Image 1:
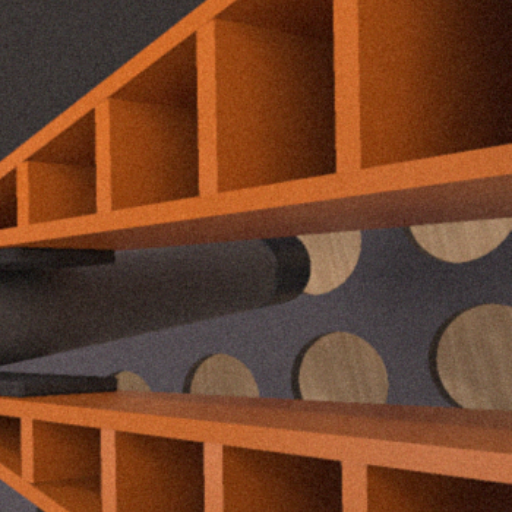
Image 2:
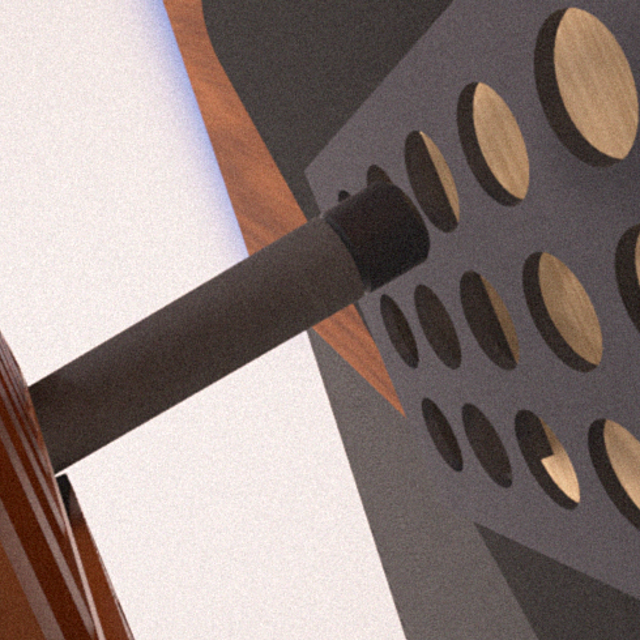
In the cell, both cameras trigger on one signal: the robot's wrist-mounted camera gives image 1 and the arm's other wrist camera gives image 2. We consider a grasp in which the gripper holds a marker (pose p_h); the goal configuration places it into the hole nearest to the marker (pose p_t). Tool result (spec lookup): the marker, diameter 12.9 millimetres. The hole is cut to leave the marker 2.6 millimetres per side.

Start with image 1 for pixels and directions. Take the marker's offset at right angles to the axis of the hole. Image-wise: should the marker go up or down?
Up

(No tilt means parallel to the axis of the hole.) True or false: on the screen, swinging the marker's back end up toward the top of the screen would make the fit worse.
False

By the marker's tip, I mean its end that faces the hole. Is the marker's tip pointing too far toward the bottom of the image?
No

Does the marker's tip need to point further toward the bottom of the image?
Yes

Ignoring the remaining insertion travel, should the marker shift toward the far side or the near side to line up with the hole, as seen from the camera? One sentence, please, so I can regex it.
It should shift toward the far side.
